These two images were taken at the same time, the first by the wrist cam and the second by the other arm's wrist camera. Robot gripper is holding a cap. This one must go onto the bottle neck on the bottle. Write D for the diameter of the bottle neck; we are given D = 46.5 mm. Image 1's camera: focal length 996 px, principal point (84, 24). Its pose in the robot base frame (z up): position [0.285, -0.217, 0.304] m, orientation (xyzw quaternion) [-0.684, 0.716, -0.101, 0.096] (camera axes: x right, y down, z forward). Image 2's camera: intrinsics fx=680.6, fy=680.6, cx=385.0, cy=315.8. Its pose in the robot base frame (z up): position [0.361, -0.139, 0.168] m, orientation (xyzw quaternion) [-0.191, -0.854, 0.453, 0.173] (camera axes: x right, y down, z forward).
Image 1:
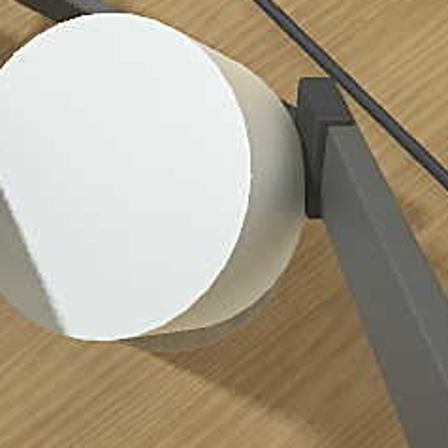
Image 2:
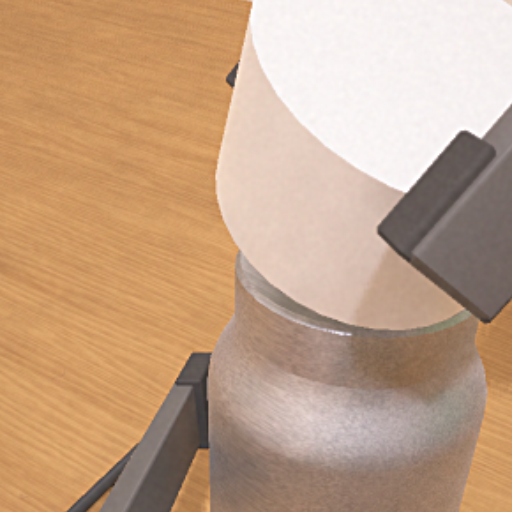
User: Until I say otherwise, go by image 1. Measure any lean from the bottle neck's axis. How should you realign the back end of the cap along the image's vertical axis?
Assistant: Tilt it up
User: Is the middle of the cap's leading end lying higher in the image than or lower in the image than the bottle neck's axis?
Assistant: Higher
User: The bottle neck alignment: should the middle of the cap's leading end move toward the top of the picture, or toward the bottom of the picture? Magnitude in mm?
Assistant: Down, 2 mm
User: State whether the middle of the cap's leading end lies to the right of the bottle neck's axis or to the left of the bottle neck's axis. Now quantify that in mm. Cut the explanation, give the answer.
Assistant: Left, 2 mm
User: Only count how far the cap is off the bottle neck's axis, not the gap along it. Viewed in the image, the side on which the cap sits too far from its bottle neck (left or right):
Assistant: Left
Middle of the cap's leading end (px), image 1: (171, 184)
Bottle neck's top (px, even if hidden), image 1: (174, 203)
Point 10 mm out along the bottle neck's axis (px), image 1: (179, 197)
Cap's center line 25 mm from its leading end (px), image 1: (109, 173)
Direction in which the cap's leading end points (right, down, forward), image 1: [0.47, 0.21, 0.86]
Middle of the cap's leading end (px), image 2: (364, 202)
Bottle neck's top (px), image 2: (363, 262)
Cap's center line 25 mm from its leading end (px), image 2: (420, 92)
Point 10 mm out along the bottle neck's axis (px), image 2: (369, 212)
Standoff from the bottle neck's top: 13 mm
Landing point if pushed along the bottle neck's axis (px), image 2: (357, 267)
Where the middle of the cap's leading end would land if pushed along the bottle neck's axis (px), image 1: (165, 192)
